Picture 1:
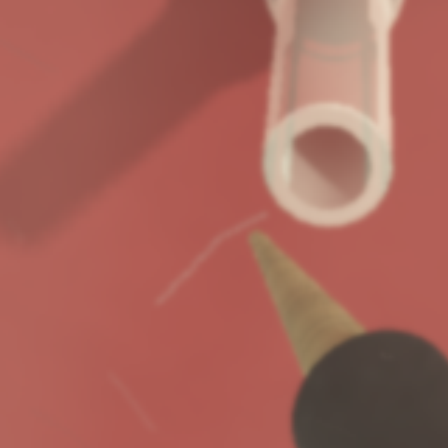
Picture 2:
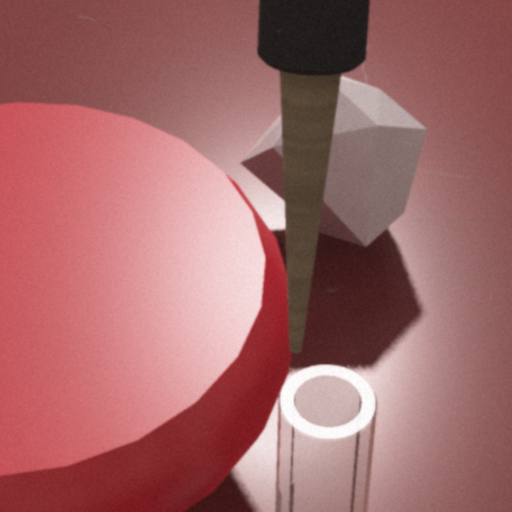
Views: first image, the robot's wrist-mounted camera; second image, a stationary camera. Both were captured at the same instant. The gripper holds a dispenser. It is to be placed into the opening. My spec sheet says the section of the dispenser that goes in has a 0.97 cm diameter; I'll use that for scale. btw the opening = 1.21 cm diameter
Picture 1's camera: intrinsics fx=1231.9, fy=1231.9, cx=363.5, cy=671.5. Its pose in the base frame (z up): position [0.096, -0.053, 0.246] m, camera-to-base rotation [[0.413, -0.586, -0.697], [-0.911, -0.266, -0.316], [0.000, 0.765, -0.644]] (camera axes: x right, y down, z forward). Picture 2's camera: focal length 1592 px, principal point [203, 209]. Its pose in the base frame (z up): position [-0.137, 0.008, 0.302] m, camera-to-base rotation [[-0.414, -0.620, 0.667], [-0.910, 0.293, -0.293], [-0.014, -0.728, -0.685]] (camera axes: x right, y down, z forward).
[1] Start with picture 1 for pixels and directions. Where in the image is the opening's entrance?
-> [327, 168]
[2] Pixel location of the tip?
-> [256, 238]
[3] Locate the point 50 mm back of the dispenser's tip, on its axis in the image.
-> [375, 412]
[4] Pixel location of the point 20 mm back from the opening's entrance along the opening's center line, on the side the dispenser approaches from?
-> [324, 249]
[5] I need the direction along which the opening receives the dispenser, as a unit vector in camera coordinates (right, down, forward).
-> [0.00, -0.77, 0.64]
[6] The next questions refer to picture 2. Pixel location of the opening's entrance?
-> [327, 400]
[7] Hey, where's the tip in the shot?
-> [295, 350]
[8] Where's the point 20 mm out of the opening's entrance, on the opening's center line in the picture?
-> [332, 323]
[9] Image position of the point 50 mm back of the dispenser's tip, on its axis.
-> [311, 57]
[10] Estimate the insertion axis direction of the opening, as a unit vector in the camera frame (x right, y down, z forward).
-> [0.01, 0.73, 0.69]
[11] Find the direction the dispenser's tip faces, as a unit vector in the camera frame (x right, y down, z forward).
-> [-0.03, 0.92, 0.39]
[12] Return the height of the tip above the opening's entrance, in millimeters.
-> 20 mm
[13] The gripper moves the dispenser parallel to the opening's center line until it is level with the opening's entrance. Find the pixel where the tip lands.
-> [292, 425]
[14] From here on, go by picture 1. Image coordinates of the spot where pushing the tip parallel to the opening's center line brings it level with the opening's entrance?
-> [265, 159]
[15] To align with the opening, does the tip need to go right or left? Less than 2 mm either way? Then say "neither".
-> right
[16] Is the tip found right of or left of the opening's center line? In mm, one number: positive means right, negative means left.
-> -8
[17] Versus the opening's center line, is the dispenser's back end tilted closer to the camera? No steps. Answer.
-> yes
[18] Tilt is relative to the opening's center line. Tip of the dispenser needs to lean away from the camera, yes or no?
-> No
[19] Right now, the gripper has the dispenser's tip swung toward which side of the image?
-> Left
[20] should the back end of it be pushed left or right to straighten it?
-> left
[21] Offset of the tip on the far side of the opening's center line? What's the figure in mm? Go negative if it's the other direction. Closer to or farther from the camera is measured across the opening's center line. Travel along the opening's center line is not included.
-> 0
